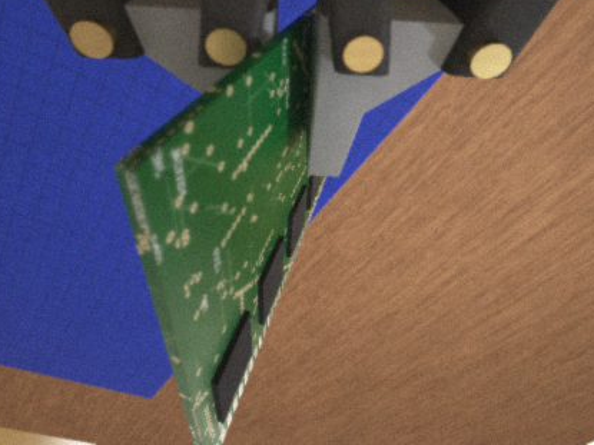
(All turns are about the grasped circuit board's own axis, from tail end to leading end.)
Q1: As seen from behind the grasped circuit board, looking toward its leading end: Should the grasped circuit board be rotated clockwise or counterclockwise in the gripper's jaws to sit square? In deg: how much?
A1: counterclockwise, 18 degrees
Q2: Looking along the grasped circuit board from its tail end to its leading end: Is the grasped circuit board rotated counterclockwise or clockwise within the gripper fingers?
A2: clockwise
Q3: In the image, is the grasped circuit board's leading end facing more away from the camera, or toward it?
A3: away
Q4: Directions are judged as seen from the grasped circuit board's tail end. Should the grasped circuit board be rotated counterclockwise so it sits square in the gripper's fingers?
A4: yes
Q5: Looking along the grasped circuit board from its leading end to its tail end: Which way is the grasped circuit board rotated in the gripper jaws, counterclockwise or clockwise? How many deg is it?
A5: counterclockwise, 18 degrees
